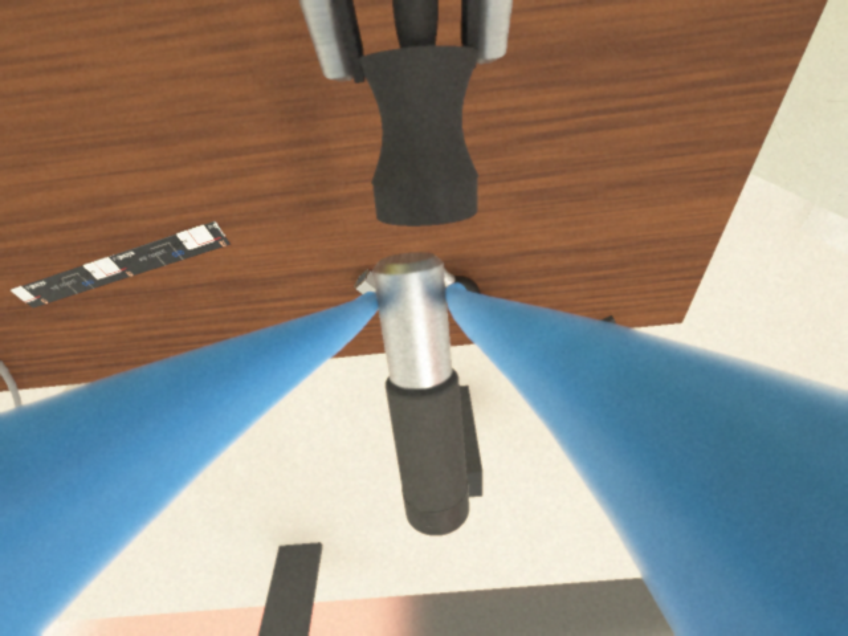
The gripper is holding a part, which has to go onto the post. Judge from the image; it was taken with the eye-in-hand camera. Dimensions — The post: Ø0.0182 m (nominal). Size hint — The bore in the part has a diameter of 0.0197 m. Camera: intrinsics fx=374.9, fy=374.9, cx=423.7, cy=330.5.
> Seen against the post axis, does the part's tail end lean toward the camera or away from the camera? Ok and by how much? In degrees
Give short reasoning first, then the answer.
Leading end at (426, 214)
30 mm back along its center line: (418, 70)
If it were straight, that would be at (412, 73)
The difference has a component of 4.2 px toward the camera
At about 1.23 px/mm, that's 4.2 / 1.23 = 3.4 mm
Its tail end leans asin(3.4 / 30) = 7° that way, so its leading end points away from the camera
=> toward, 7°
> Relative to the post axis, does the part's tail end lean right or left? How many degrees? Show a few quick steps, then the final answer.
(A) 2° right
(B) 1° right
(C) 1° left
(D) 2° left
Leading end at (426, 214)
30 mm back along its center line: (418, 70)
If it were straight, that would be at (412, 73)
The difference has a component of 5.7 px right
At about 4.61 px/mm, that's 5.7 / 4.61 = 1.2 mm
Its tail end leans asin(1.2 / 30) = 2° that way, so its leading end points left
=> A
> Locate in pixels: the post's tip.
(406, 257)
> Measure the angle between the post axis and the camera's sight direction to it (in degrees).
79°
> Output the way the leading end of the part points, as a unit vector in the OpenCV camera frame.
[0.06, 0.88, 0.48]
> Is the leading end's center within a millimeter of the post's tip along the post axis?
no
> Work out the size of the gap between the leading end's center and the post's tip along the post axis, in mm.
9.8 mm
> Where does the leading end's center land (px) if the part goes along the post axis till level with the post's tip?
(430, 253)
